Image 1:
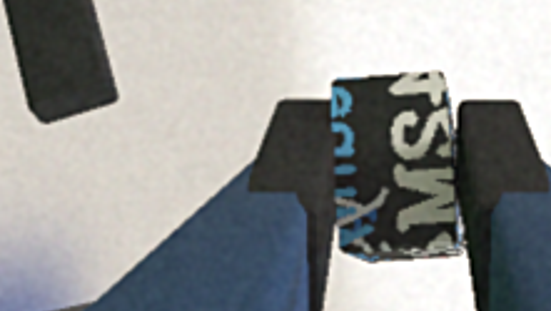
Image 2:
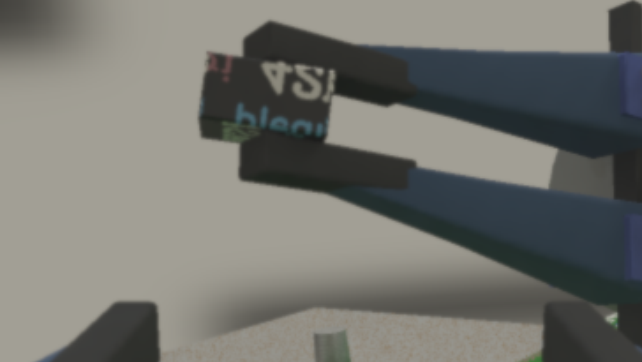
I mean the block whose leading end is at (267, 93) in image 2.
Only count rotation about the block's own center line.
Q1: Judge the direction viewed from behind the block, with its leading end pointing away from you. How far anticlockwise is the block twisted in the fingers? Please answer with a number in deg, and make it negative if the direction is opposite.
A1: +5
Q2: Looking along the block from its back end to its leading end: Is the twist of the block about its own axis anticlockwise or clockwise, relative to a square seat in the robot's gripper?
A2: anticlockwise
